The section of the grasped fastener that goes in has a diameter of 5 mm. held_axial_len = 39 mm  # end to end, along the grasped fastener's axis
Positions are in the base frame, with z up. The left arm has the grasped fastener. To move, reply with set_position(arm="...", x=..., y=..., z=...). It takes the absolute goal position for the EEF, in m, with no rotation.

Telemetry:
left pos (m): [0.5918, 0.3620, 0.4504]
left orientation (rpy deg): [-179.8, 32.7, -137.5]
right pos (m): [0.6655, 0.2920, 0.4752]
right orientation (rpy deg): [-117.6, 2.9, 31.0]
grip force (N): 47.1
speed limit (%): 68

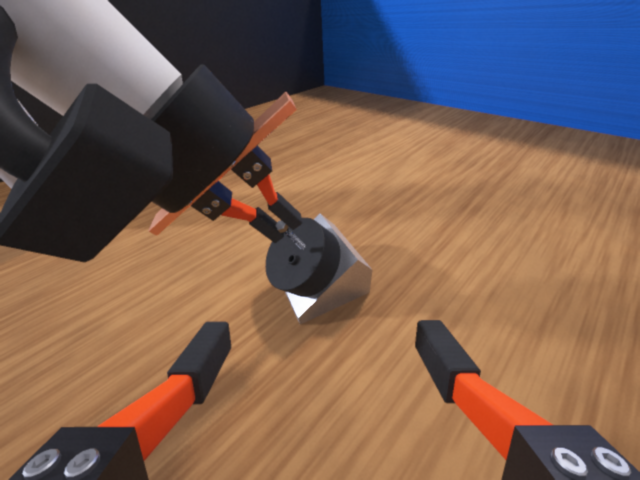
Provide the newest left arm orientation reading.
[-179.8, 32.7, -137.5]
